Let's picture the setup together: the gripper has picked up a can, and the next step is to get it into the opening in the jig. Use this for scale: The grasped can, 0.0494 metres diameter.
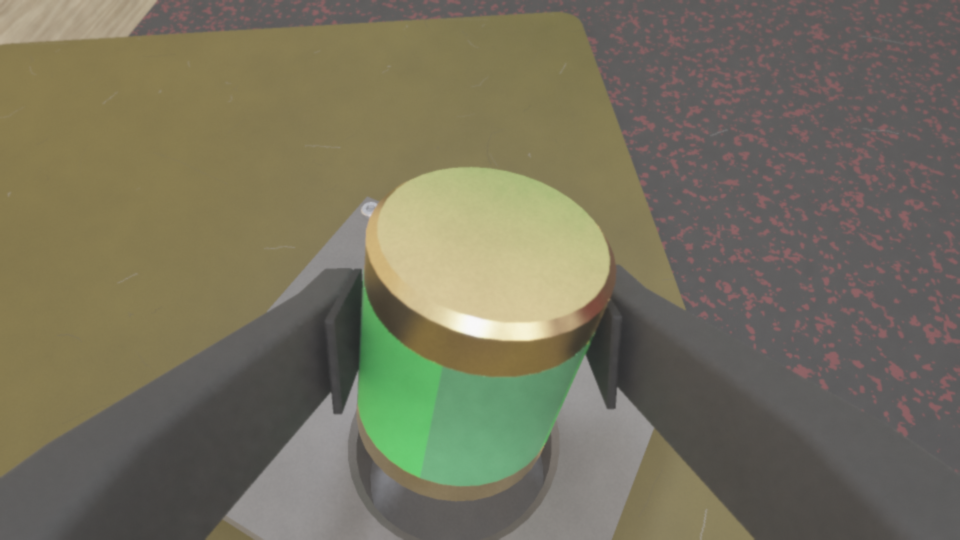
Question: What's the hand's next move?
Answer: Tilt the can's tail end 11° left and 10° to the near side, pivoting on its leading end. Then push it straight in.

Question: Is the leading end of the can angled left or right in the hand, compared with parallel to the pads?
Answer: left
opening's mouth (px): [454, 437]
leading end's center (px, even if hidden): [452, 413]
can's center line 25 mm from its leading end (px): [467, 353]
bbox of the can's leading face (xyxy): [364, 346, 537, 496]
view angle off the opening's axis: 21°
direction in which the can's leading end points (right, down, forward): [-0.17, 0.72, 0.67]
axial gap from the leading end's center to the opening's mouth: 12.2 mm
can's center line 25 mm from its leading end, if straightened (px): [448, 370]
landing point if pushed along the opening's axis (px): [454, 431]
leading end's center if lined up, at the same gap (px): [452, 419]
